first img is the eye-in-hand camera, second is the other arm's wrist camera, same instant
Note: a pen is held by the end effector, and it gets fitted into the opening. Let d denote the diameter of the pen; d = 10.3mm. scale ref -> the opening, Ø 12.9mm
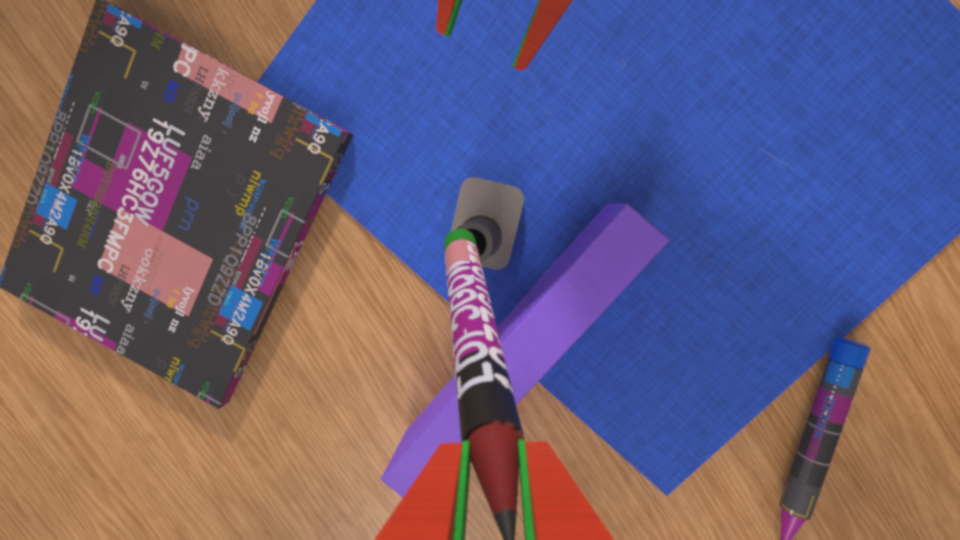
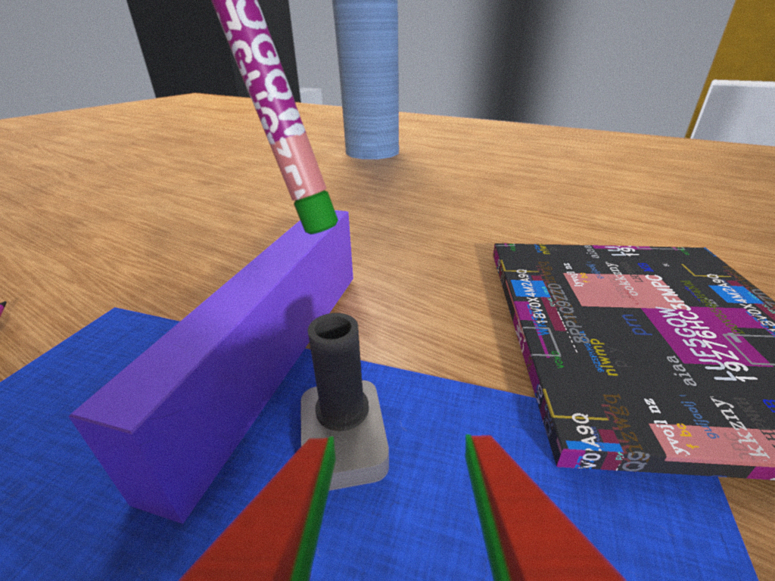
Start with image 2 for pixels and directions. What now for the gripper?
Tilt the pen's rear end 14.6° right and 14.6° toward the camera, pivoting on its leading end. Move the pen 3.9 mm away from the camera. Then guide it straight in.
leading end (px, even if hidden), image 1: (459, 242)
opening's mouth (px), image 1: (471, 243)
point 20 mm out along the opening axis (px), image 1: (465, 248)
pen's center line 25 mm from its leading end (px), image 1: (465, 275)
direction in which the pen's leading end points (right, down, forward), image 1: [-0.10, -0.43, 0.90]
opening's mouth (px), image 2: (333, 327)
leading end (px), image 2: (322, 229)
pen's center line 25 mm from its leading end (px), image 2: (289, 141)
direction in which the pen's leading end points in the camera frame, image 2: [0.31, 0.89, 0.35]
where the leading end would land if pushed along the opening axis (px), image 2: (334, 334)
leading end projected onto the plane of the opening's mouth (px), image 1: (472, 234)
